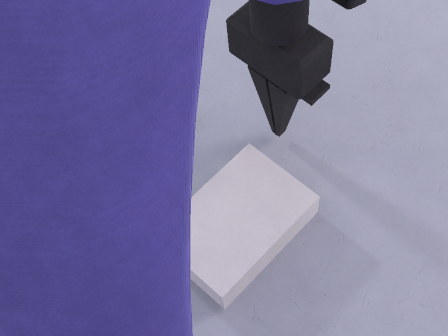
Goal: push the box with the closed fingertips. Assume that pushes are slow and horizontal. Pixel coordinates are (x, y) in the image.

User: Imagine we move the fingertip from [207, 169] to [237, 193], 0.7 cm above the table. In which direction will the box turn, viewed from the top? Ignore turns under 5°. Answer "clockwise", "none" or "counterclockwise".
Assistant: clockwise

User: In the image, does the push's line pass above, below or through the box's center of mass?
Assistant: Above it

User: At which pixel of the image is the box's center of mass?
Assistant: [237, 223]

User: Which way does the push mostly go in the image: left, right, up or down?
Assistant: right
